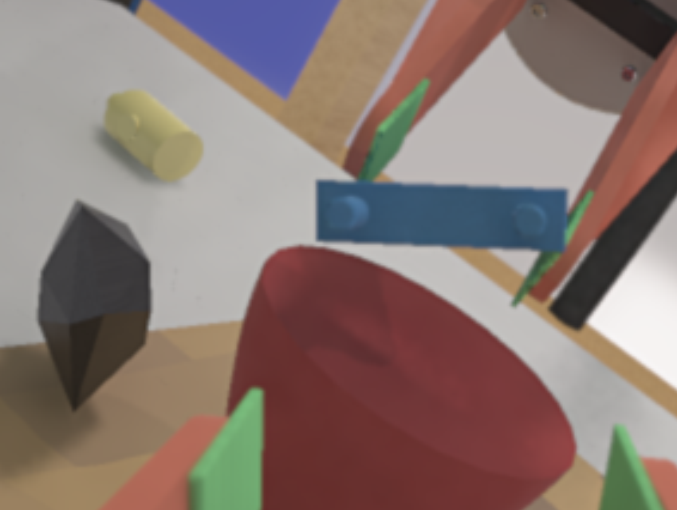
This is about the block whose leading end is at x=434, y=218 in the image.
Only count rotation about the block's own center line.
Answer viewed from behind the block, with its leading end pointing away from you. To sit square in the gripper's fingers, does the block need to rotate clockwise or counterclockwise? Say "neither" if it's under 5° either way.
Counterclockwise

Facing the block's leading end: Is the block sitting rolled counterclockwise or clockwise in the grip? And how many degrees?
Counterclockwise, 32°
